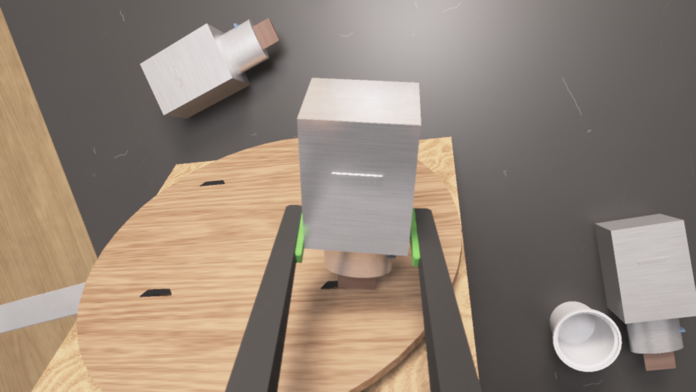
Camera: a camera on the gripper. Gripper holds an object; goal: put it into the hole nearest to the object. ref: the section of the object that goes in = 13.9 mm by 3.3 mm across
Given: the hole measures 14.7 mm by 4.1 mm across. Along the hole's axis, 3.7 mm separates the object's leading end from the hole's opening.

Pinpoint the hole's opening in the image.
(339, 284)
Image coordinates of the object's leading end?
(357, 285)
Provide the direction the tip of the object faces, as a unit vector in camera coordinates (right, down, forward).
[-0.01, 0.79, 0.61]
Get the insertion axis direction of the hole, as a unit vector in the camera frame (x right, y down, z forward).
[0.18, 0.77, 0.61]
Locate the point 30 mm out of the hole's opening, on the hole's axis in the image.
(322, 227)
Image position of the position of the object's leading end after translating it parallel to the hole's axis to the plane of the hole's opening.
(358, 292)
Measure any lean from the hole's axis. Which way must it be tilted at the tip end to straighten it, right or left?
right
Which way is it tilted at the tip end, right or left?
left
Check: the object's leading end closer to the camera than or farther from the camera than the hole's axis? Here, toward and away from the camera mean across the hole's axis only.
closer
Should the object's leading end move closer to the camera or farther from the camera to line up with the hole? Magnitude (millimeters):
6.3 mm farther
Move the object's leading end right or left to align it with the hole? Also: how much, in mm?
6.3 mm left
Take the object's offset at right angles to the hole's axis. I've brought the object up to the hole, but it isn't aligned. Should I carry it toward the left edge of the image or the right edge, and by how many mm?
The left edge, 6.3 mm
